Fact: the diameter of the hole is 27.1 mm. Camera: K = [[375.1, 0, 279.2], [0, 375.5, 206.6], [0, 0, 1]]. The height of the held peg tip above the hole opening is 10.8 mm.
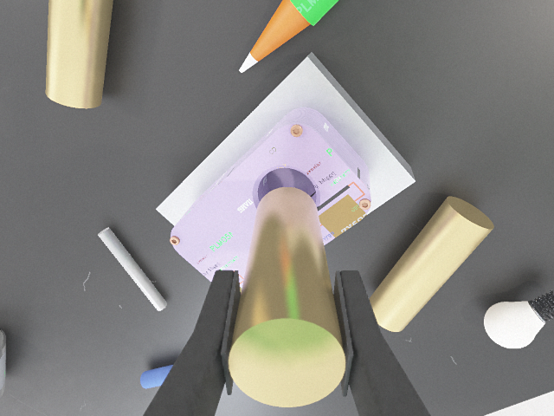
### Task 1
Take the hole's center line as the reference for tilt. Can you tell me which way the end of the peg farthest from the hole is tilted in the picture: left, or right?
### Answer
Right
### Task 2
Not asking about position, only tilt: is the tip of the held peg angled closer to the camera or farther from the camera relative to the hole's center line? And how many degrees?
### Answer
Farther, 8 degrees
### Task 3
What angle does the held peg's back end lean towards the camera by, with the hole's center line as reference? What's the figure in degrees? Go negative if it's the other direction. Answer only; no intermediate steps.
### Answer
8
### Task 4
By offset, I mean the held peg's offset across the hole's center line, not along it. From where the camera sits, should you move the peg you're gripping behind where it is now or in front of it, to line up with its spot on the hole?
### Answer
In front
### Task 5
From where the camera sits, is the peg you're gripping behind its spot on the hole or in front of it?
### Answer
Behind
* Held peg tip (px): x=287, y=216
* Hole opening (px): x=285, y=197
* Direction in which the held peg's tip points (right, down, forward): [0.02, -0.39, 0.92]
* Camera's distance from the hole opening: 16.9 cm
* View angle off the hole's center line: 28 degrees
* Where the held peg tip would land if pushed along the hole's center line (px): x=290, y=204
